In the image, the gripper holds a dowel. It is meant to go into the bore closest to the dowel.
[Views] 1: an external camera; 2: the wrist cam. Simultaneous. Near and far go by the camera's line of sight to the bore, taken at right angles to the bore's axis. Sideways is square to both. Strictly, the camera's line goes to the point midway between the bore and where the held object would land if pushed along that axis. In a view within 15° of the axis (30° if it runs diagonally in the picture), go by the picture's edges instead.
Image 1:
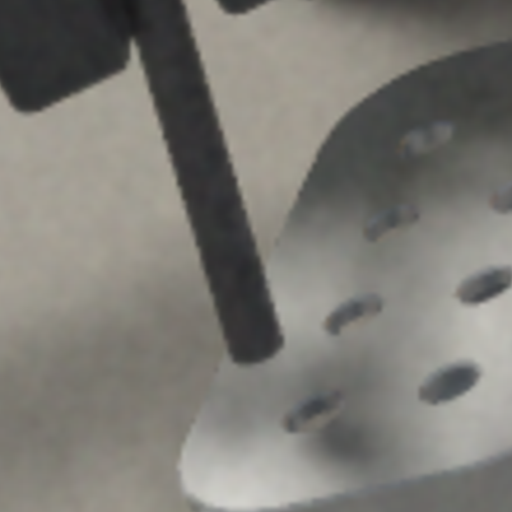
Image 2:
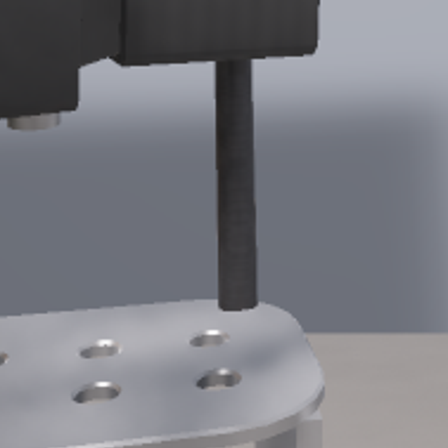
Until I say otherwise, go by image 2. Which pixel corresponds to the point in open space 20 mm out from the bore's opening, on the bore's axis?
(218, 210)
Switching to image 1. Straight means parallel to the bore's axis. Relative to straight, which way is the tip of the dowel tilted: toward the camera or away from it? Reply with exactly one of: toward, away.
away
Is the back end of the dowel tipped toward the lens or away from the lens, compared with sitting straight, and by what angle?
Toward the lens, 2.8°
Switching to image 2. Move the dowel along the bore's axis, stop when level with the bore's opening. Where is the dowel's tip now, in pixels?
(237, 380)
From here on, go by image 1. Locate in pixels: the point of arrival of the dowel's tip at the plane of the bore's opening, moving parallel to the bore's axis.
(295, 431)
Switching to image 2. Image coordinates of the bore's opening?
(217, 379)
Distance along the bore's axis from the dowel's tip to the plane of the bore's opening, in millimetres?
8.7 mm
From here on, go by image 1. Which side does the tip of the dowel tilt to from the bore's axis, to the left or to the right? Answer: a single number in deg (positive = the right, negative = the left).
-6.8
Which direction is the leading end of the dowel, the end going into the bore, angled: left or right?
left
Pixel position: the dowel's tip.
(257, 348)
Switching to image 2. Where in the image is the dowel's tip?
(238, 306)
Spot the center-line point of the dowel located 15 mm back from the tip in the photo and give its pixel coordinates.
(235, 178)
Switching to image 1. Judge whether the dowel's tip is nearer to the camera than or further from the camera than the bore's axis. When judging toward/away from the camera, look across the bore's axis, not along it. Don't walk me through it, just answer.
Nearer
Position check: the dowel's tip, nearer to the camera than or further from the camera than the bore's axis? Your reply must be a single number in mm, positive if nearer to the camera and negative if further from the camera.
1.5
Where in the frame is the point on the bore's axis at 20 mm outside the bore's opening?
(225, 219)
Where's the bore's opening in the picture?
(313, 411)
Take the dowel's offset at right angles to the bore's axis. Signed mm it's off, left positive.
2.0 mm
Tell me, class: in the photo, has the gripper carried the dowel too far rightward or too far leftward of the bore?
It has carried it too far leftward.
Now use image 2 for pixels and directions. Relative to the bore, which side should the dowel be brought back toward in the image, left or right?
Left
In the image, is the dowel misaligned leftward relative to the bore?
No
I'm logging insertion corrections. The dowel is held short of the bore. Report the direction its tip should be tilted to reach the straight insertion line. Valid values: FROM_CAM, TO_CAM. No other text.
FROM_CAM
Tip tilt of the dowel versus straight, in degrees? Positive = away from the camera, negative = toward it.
-7.2°
